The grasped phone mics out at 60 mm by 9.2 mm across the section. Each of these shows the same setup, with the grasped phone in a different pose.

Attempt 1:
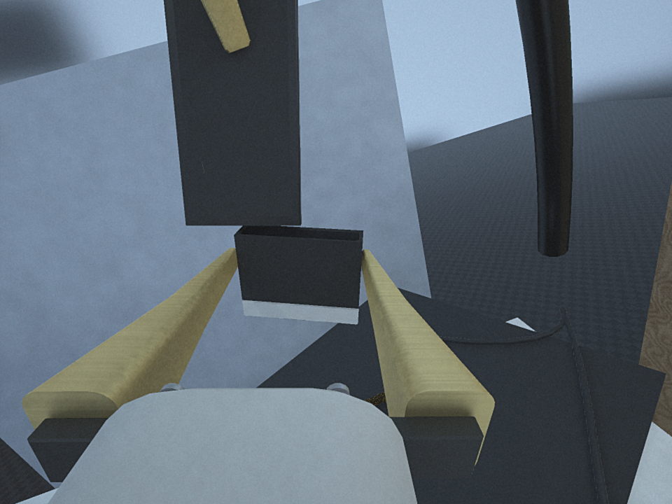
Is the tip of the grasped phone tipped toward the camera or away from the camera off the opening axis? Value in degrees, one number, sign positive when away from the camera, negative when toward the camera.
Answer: -12.6
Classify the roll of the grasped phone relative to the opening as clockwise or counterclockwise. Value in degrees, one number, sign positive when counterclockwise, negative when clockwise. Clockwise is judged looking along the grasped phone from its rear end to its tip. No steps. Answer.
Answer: 8.1
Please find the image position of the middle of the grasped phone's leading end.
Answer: (245, 224)

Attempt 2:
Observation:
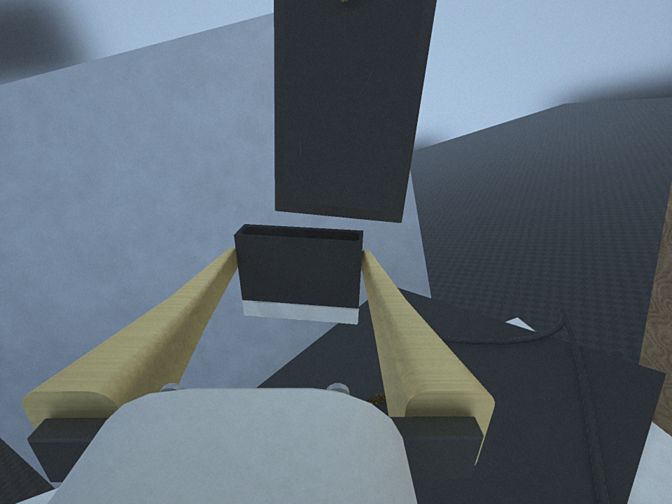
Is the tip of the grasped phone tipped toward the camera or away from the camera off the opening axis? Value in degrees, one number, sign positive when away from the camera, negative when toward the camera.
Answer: -2.4
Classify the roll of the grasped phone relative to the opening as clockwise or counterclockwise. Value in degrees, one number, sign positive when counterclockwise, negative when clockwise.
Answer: 0.0
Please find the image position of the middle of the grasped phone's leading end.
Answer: (338, 214)

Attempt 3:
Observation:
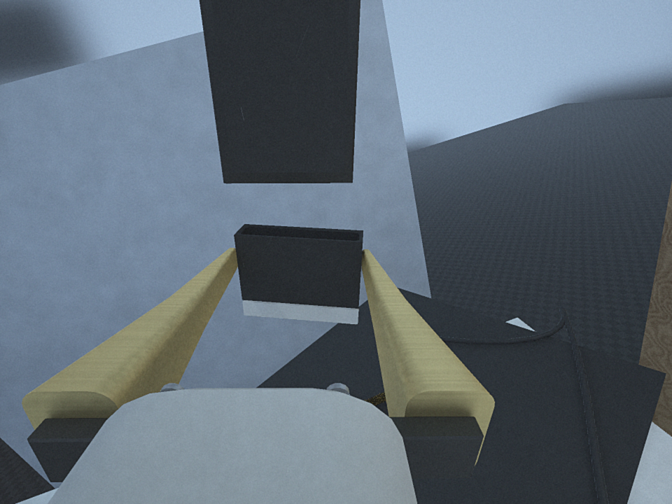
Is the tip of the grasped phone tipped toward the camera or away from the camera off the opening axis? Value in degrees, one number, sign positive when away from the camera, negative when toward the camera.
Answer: 0.0
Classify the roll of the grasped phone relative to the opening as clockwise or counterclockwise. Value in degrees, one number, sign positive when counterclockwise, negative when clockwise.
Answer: 11.1
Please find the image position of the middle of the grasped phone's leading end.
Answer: (289, 181)

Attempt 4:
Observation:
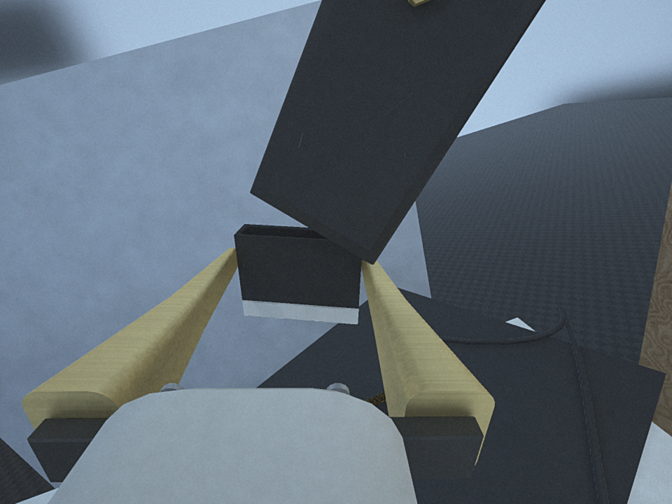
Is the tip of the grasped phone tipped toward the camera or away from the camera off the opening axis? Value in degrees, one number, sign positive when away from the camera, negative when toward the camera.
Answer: 6.4
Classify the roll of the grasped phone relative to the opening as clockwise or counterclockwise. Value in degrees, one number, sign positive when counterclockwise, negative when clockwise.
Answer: -9.6
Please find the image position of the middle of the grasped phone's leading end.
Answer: (313, 225)

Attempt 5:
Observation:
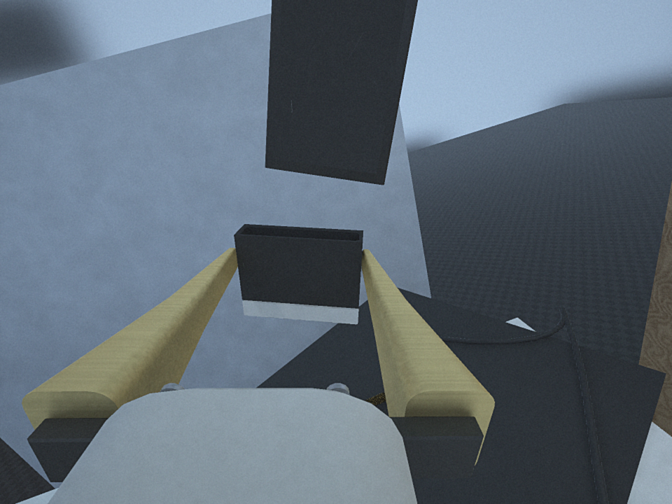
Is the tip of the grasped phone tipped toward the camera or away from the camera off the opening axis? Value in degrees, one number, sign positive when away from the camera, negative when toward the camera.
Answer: -2.8
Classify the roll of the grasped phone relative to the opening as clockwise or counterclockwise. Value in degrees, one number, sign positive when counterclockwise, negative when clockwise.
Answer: -1.1
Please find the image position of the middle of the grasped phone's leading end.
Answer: (324, 175)
